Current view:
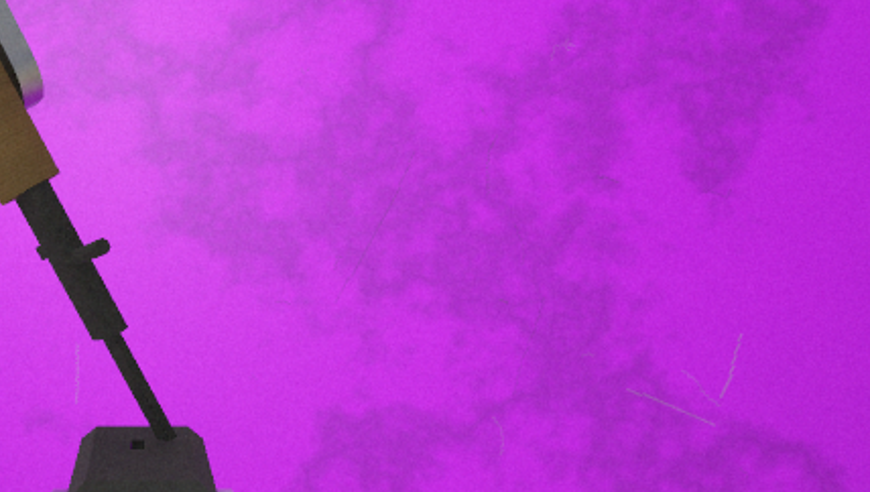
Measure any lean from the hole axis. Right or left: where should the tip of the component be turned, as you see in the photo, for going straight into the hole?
left
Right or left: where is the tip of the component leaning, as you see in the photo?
right
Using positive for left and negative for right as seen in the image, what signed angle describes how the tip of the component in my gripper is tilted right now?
-28.3°
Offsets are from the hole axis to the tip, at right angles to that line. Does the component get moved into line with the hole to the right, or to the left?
left
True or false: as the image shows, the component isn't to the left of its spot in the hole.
True
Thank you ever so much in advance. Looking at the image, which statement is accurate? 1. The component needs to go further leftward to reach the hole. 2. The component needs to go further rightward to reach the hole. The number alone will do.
1
